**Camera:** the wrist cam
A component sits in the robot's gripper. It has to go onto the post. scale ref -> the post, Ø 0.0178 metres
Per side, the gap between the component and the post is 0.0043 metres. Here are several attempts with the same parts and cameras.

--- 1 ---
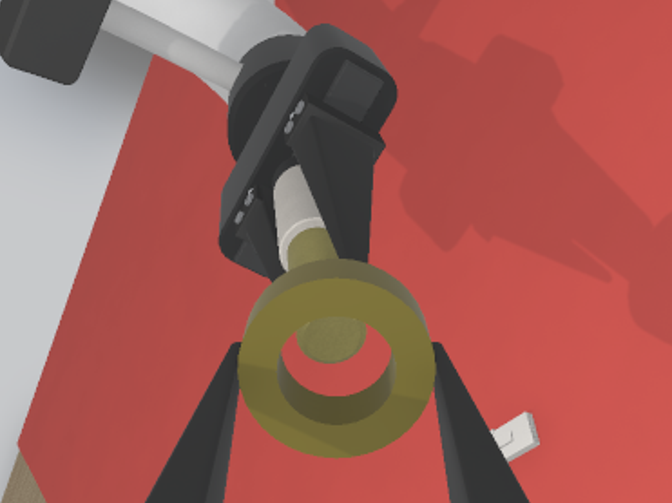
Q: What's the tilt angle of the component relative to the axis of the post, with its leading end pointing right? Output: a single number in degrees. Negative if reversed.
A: 4

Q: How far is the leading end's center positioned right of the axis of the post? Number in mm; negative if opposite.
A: 1
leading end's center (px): (336, 346)
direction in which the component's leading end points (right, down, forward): [0.02, -0.38, 0.93]

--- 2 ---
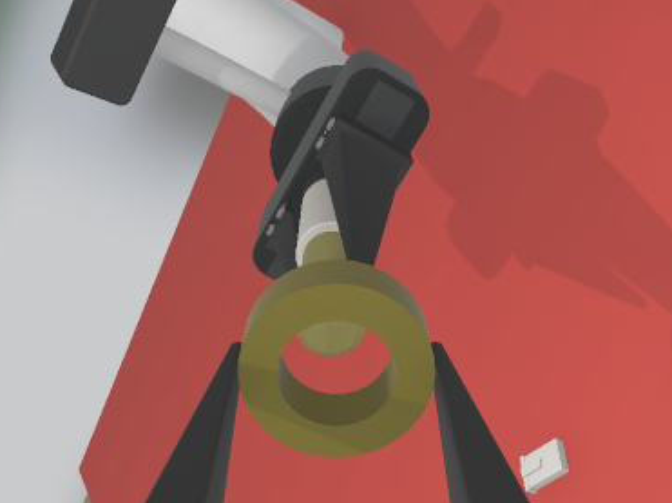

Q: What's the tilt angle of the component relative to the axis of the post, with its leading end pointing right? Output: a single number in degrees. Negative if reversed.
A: 0

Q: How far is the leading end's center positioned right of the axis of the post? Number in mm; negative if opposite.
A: 1
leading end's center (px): (336, 345)
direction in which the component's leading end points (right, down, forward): [0.02, -0.44, 0.90]

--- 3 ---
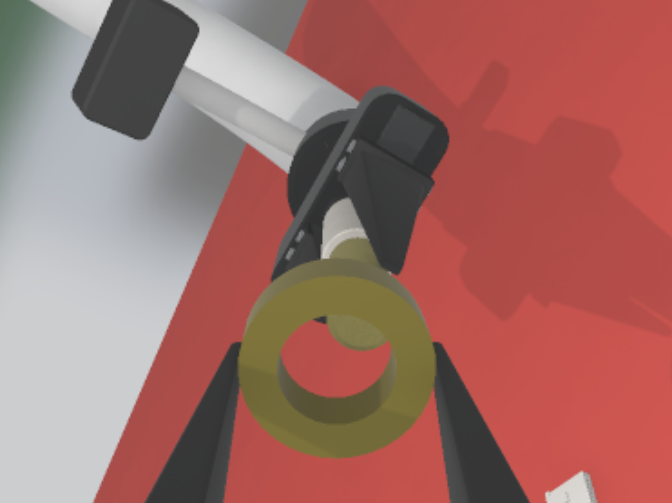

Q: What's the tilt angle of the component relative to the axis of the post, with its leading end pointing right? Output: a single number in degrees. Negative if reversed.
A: -1

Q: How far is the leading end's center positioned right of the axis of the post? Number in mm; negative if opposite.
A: -7
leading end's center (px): (335, 346)
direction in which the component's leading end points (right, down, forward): [0.00, -0.35, 0.94]

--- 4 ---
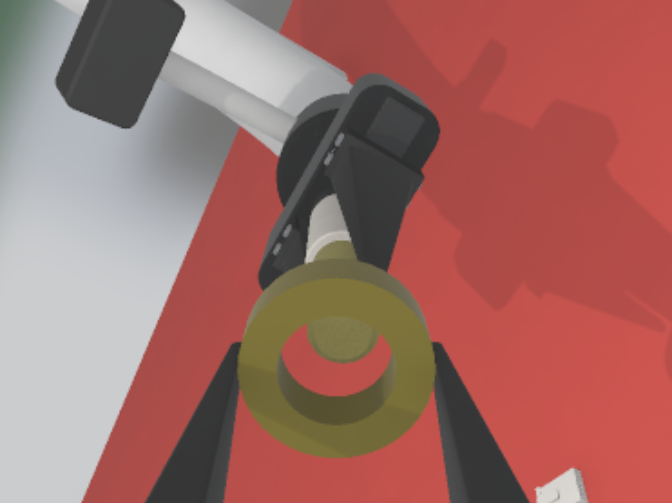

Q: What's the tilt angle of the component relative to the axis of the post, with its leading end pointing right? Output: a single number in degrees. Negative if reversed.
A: 0

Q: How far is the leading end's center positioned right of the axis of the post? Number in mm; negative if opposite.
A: -2
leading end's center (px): (336, 346)
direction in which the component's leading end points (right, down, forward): [0.02, -0.38, 0.93]

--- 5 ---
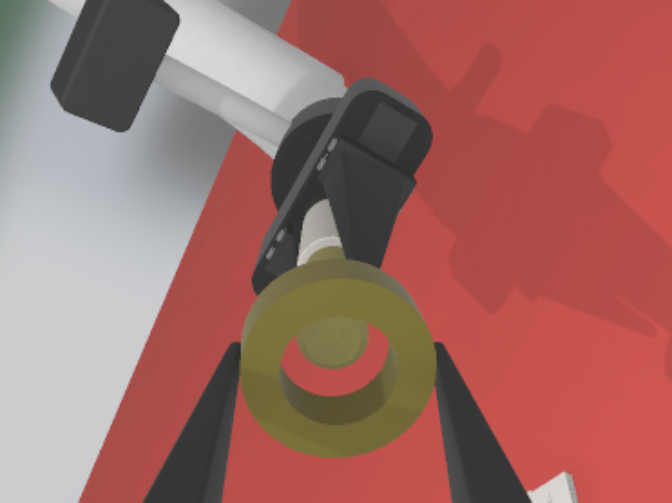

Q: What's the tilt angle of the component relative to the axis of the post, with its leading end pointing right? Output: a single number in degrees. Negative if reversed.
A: -5

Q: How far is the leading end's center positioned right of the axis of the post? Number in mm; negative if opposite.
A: 0
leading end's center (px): (333, 346)
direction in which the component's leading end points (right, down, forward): [-0.07, -0.38, 0.92]

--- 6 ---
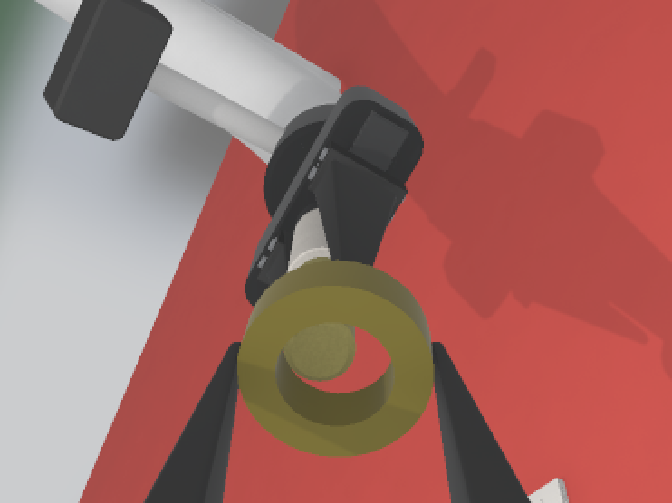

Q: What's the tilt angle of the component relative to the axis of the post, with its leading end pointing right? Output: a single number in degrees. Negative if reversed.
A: 3

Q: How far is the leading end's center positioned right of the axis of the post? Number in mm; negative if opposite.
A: 4
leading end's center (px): (338, 345)
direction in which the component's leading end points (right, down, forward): [0.08, -0.46, 0.89]

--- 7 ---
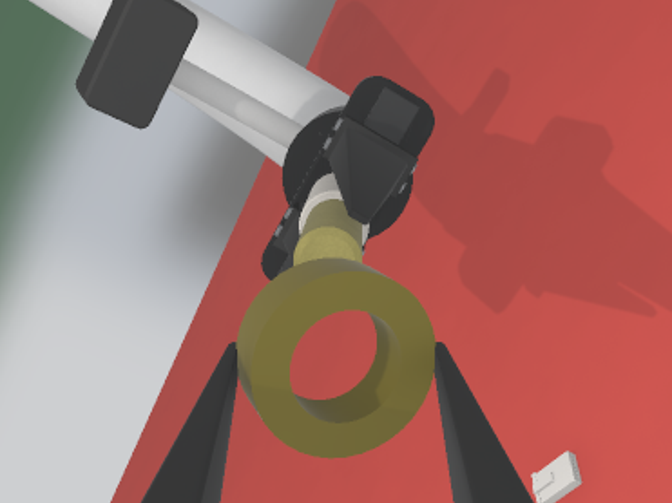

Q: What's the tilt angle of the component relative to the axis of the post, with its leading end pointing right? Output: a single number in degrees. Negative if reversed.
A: -21

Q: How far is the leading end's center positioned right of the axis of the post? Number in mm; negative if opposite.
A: 0
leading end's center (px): (325, 347)
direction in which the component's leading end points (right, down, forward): [-0.31, -0.29, 0.91]

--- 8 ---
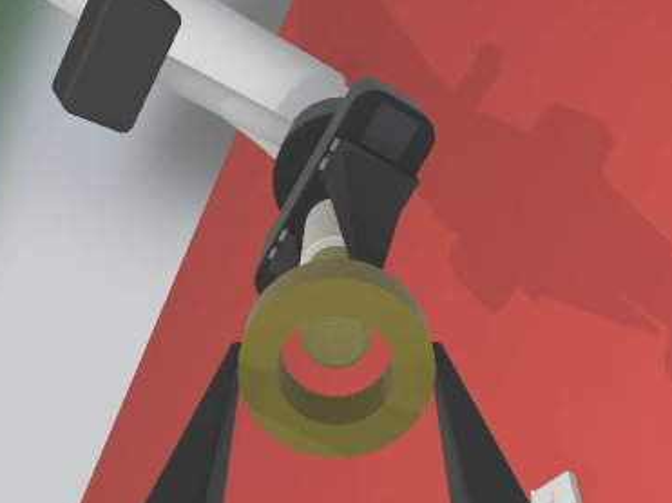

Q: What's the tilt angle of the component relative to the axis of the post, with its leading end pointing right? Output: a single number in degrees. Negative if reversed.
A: 0

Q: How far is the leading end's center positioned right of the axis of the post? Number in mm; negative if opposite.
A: 0
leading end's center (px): (336, 346)
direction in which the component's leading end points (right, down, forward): [0.02, -0.38, 0.93]
